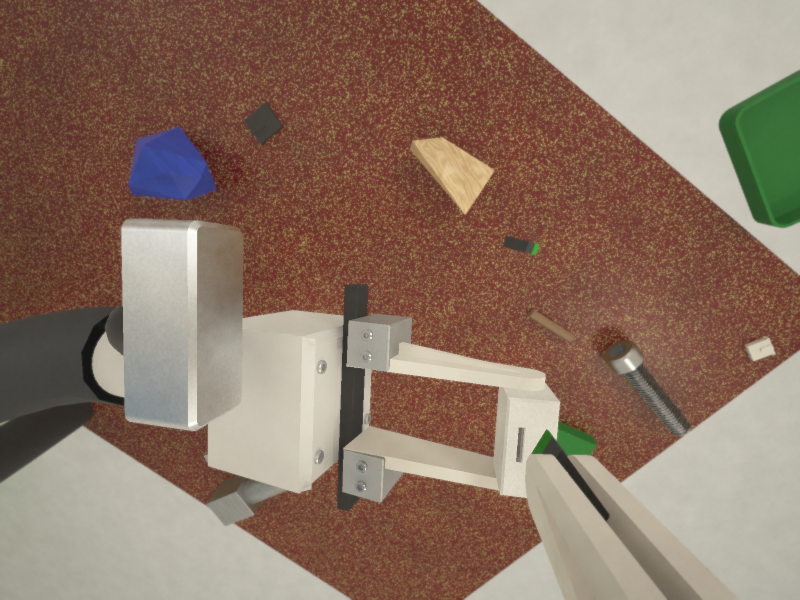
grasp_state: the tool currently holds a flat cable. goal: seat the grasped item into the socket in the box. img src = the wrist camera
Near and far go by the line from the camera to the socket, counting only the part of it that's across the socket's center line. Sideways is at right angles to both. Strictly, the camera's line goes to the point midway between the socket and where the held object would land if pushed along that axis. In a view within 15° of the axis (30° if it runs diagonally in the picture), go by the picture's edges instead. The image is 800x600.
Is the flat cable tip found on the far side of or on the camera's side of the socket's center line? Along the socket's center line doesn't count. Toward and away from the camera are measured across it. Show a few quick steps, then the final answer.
Tip at (537, 446), socket at (520, 445)
Gap along the axis ≈ 20.6 mm
Pushed straight in, it lands at (523, 416)
Its miss has a component of 26.6 px towards the camera
Scale that way ≈ 3.18 px/mm
Offset = 26.6 / 3.18 = 8.4 mm
Answer: camera's side
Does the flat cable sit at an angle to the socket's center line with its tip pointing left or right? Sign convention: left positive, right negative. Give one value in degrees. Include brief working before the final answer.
Tip at (537, 446)
10 mm back along its center line: (551, 468)
If it were straight, that would be at (546, 465)
The difference has a component of 3.5 px right
At about 4.36 px/mm, that's 3.5 / 4.36 = 0.8 mm
Its back end leans asin(0.8 / 10) = 5° that way, so its tip points left
Answer: 5
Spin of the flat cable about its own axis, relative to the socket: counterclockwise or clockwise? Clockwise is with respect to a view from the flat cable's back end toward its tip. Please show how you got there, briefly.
Across its tip, its midline runs from (527, 462) to (547, 429)
Matched to the socket, that would run from (535, 464) to (539, 427)
So it's rolled about 25° clockwise
Answer: clockwise
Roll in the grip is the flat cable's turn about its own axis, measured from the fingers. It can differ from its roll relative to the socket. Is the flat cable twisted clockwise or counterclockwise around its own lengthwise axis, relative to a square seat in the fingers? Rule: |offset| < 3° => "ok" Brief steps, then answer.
Across its tip, its midline runs from (527, 462) to (547, 429)
Square in the fingers, that would run from (535, 464) to (538, 427)
So it's rolled about 26° clockwise
Answer: clockwise
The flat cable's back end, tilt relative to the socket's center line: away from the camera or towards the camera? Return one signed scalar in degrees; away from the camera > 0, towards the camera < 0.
7
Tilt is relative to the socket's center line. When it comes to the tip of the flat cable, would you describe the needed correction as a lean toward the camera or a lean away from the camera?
Away
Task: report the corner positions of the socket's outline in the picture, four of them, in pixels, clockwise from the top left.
(518, 427), (524, 428), (521, 463), (516, 462)
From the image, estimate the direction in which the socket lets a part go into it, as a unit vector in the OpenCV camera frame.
[0.13, -0.09, 0.99]
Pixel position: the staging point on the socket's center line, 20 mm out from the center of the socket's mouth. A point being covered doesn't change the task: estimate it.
(533, 479)
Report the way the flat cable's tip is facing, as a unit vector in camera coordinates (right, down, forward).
[0.01, -0.16, 0.99]
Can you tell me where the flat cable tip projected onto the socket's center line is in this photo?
(533, 480)
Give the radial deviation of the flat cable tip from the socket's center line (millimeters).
9.4
